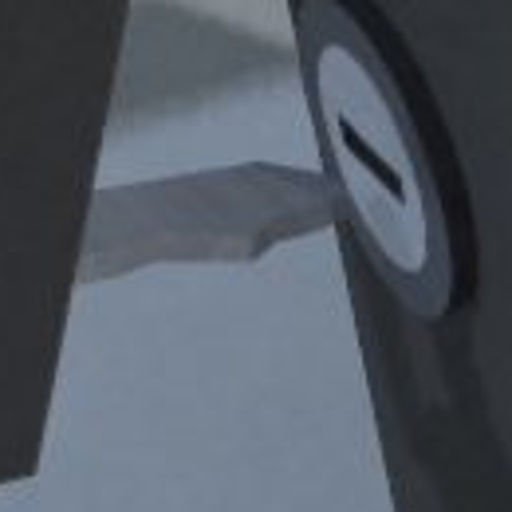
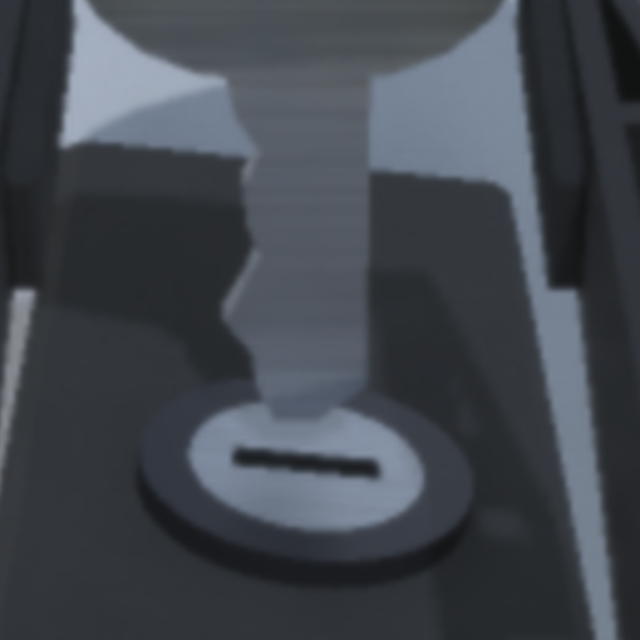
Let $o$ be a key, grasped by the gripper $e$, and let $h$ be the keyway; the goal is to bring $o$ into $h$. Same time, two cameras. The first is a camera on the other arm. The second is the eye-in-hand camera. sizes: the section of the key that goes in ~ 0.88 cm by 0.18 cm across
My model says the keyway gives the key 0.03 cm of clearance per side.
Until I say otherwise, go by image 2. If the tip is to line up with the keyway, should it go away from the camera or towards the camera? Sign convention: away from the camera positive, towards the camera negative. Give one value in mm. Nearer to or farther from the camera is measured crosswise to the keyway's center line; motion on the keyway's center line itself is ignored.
-0.8
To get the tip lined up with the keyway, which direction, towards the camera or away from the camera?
towards
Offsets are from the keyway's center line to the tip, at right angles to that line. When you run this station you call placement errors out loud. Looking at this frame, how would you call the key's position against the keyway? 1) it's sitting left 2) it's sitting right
1
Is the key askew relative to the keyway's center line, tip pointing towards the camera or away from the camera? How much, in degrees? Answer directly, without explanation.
away, 15 degrees
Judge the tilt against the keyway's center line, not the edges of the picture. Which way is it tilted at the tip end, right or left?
right
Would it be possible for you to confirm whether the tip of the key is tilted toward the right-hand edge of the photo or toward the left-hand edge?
It is tilted toward the right-hand edge.
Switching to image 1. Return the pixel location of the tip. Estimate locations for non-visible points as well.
(337, 195)
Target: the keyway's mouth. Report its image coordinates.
(372, 159)
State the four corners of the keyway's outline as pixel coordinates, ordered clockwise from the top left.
(337, 112), (401, 176), (407, 209), (344, 144)
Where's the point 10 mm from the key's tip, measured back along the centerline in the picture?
(190, 222)
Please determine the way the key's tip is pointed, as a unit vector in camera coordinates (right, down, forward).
[0.77, -0.24, 0.59]
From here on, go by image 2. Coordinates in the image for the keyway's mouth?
(306, 463)
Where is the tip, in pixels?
(295, 411)
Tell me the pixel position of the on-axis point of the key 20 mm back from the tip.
(295, 160)
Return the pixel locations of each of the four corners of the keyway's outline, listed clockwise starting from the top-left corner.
(232, 446), (379, 460), (381, 481), (232, 466)
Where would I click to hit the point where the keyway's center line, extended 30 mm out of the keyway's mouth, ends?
(361, 20)
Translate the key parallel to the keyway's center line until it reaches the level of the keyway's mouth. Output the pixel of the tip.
(290, 454)
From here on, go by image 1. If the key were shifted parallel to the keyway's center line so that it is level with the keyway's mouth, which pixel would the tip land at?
(381, 179)
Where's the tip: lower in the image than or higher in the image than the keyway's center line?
lower
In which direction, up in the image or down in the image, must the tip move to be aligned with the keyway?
up
